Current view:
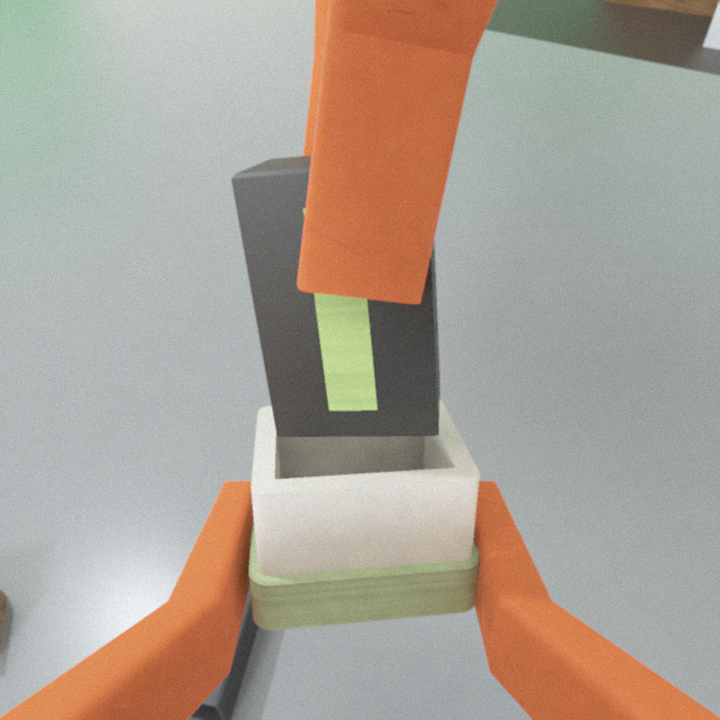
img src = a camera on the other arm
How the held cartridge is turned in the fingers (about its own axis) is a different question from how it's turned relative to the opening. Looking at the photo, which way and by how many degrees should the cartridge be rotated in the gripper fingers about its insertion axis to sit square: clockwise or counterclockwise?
counterclockwise, 14°
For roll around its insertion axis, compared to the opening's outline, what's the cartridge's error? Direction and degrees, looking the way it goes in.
Clockwise 14°
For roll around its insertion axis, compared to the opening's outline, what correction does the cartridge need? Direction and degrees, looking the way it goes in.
Counterclockwise 14°
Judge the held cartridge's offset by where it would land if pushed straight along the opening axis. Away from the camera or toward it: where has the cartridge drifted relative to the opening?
Away from it
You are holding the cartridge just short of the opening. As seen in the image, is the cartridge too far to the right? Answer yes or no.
Yes
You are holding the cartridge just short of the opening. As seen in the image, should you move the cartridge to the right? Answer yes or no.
No
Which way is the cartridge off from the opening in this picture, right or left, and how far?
Right, 0.8 mm
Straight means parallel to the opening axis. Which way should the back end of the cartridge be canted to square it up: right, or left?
It should be canted right.
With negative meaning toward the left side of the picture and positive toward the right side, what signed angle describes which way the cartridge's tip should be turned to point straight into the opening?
-5°
